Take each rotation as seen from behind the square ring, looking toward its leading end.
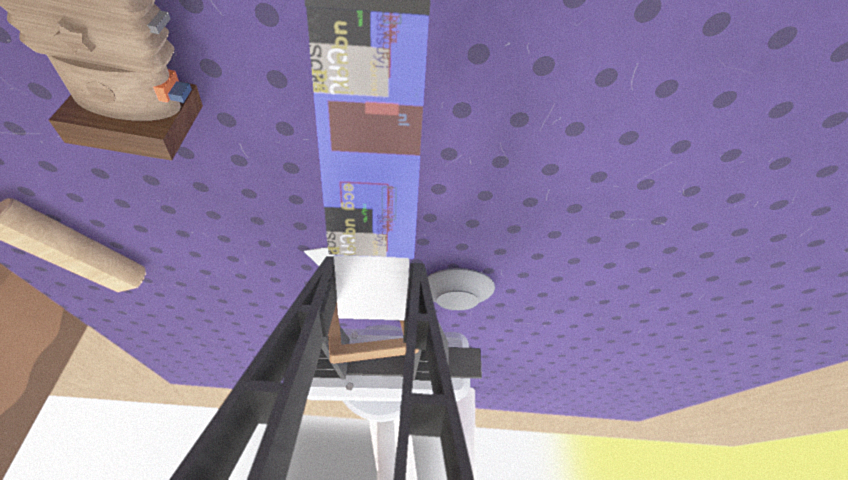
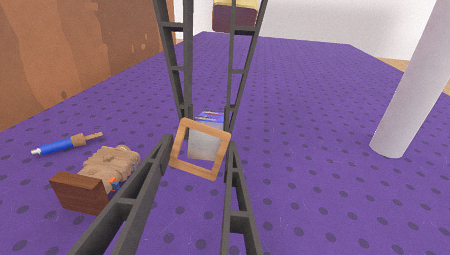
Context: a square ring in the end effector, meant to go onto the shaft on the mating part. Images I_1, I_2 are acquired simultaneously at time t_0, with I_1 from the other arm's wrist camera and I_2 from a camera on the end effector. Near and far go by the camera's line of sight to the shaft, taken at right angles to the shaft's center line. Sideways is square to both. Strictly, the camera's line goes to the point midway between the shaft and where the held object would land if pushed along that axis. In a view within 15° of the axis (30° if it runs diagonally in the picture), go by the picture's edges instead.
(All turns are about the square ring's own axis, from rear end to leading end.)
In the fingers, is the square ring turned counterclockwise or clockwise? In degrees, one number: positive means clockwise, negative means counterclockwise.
+13
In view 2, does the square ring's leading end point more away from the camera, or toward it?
Away
